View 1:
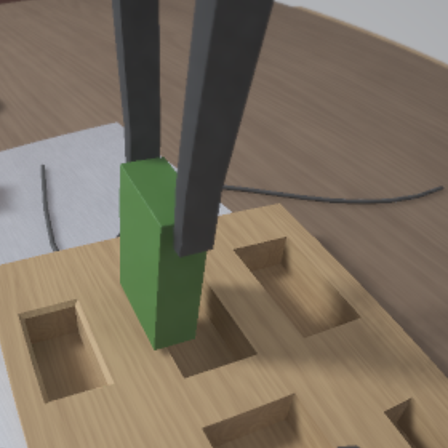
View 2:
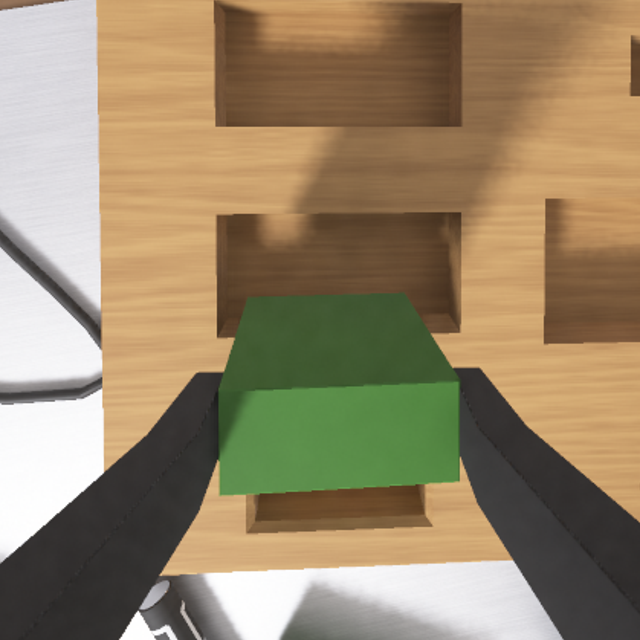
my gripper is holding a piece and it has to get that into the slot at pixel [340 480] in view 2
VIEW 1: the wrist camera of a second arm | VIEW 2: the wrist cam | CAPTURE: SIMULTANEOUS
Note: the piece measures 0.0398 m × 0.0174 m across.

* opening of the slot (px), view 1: (62, 346)
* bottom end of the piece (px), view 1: (155, 310)
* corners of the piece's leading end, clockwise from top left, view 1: (120, 283), (157, 274), (195, 339), (154, 351)
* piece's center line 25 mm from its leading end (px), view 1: (158, 264)
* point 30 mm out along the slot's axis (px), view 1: (52, 290)
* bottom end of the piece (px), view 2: (327, 328)
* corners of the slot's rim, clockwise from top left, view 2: (253, 440), (426, 434), (426, 519), (253, 526)
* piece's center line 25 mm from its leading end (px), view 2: (331, 363)
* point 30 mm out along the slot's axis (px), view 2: (343, 555)
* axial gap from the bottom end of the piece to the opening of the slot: 3 mm
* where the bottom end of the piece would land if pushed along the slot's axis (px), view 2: (327, 325)
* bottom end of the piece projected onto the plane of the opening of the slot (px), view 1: (155, 314)
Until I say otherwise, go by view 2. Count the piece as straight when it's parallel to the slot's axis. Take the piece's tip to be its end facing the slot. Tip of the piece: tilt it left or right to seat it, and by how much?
Right by 2.4°
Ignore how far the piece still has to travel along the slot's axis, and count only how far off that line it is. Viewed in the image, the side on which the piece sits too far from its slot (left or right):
Left
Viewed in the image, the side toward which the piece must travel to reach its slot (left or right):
Right
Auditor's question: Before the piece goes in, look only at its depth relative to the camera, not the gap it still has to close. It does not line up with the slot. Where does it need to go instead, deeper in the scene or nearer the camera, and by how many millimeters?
Deeper in the scene, 41 mm
